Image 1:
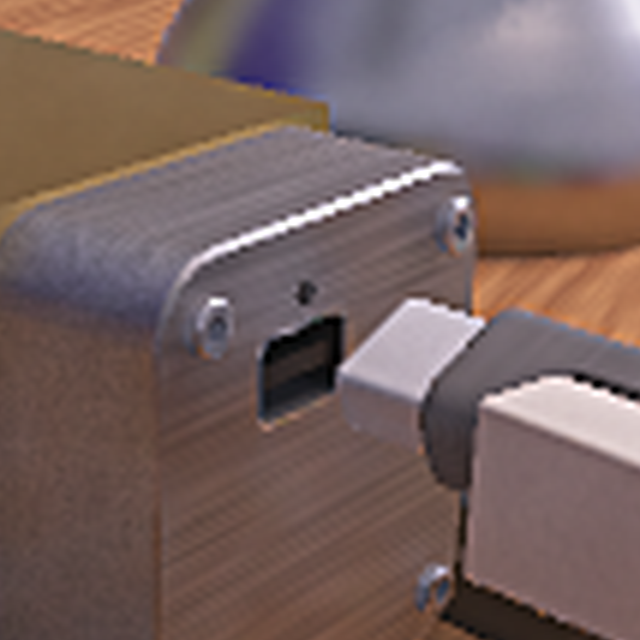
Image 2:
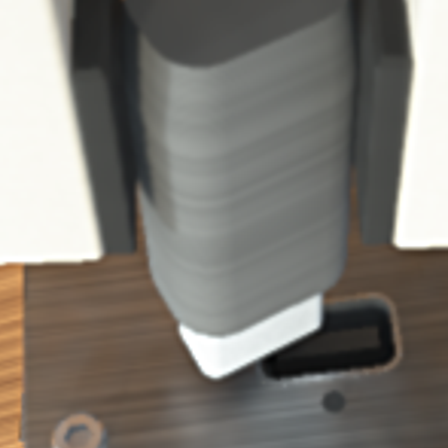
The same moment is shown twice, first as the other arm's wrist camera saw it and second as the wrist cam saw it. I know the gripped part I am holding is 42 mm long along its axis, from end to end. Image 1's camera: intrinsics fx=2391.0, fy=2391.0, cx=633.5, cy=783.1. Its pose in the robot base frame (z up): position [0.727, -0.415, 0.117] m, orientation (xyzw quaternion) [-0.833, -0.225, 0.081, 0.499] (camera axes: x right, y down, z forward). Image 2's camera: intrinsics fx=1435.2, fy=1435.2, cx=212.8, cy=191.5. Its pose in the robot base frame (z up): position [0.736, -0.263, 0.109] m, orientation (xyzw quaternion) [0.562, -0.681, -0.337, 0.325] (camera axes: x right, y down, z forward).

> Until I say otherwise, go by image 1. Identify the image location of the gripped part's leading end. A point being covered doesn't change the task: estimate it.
(381, 362)
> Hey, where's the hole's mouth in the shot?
(302, 367)
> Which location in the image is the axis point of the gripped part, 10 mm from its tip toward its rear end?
(477, 396)
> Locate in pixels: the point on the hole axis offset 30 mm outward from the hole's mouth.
(629, 458)
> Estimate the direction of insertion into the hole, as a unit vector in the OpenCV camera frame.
[-0.89, -0.29, 0.36]
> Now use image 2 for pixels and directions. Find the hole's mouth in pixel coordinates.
(325, 338)
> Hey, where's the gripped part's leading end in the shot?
(251, 324)
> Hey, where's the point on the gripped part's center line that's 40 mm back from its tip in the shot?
(238, 16)
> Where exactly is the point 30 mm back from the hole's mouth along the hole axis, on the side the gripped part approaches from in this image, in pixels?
(287, 143)
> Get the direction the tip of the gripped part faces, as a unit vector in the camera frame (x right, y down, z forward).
[0.04, 0.57, 0.82]
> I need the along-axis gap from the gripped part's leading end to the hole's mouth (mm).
3.6 mm
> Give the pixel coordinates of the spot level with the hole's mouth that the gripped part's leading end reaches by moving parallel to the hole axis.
(256, 343)
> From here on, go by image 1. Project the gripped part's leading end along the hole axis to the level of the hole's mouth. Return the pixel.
(344, 352)
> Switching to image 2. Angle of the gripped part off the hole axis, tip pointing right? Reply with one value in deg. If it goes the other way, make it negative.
-7
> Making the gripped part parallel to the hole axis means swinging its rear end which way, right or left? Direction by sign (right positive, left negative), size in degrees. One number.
-7
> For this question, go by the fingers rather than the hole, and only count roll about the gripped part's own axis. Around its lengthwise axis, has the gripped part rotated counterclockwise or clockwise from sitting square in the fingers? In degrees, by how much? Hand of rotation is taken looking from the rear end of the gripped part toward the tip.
Counterclockwise, 27°
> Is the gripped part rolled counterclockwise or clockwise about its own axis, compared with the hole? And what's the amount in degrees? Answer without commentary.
Counterclockwise, 24°
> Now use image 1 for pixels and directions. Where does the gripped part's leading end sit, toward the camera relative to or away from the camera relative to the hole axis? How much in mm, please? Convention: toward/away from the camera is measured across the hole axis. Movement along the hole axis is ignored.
Away, 5.8 mm
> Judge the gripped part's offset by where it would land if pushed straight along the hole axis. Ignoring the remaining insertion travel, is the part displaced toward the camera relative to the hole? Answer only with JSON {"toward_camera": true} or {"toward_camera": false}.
{"toward_camera": false}
